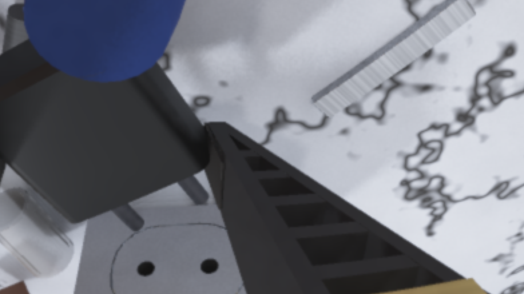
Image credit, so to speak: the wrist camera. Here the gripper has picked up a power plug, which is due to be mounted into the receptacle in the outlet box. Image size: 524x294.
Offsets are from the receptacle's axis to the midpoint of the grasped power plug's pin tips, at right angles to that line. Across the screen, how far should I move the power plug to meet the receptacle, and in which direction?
1.9 mm to the left
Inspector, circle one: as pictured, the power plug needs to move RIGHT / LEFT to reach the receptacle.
Left
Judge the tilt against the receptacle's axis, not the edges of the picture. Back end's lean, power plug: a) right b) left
b
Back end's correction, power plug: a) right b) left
a
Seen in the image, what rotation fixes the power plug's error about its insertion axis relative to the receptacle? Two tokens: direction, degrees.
clockwise 9
